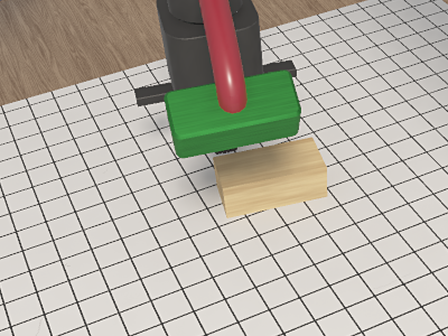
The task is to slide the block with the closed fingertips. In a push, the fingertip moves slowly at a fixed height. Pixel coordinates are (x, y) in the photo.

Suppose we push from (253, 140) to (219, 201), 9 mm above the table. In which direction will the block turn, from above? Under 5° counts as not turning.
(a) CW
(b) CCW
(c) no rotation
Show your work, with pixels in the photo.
In the photo, it goes mostly down.
The center of mass is at (270, 177).
The push's line passes left of the center of mass.
Pushing down, left of the center of mass, turns it counterclockwise.
Answer: b
